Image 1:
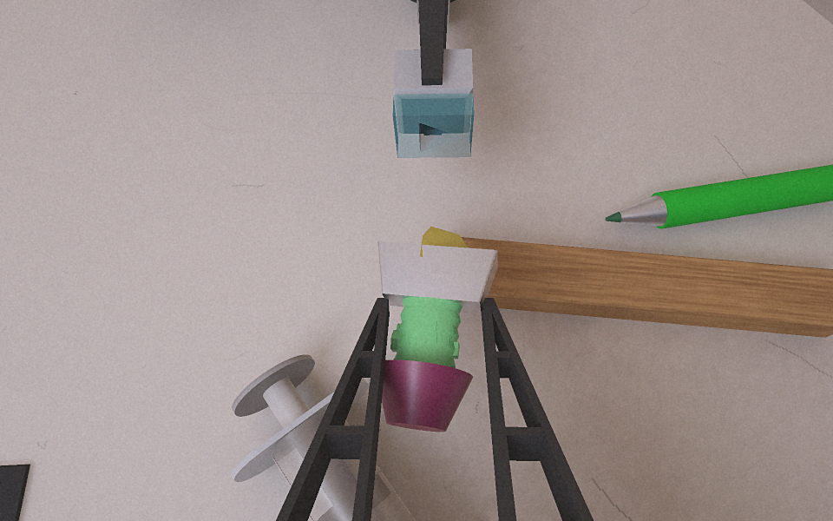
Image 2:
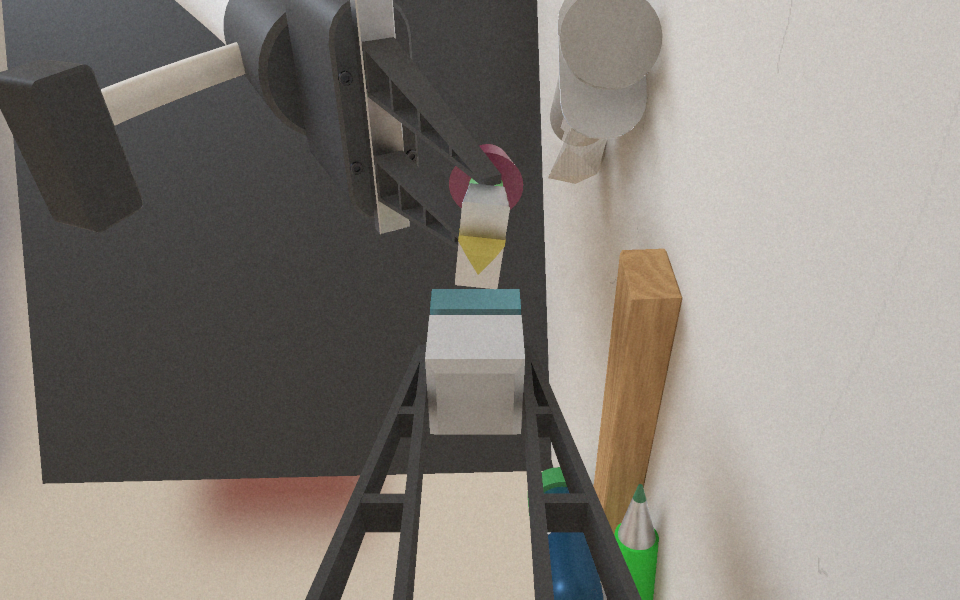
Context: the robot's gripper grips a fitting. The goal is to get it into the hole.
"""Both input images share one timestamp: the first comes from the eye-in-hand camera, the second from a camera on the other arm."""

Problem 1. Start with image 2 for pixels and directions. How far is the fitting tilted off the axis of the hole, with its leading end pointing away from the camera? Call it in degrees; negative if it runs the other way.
7
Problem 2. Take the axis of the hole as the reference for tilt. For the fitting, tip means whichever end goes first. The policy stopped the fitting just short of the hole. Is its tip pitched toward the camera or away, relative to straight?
Its tip is pitched away from the camera.
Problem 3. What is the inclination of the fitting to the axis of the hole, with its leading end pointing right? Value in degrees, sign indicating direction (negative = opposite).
-3
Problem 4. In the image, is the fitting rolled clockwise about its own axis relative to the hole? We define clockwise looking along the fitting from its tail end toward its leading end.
No
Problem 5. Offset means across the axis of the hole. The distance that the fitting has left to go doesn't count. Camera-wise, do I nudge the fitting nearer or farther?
nearer
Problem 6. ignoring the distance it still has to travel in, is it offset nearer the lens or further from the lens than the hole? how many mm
further from the lens, 2 mm
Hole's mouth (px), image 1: (433, 137)
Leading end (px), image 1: (441, 233)
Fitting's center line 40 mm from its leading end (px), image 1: (420, 394)
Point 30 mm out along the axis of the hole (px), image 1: (433, 237)
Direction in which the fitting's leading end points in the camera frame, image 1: [0.14, -0.93, 0.35]
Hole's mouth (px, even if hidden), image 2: (475, 326)
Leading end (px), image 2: (479, 262)
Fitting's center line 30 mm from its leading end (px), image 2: (485, 195)
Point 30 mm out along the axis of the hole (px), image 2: (476, 253)
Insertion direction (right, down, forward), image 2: [0.00, 0.60, -0.80]
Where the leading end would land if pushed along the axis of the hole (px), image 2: (479, 333)
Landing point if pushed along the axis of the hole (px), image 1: (441, 139)
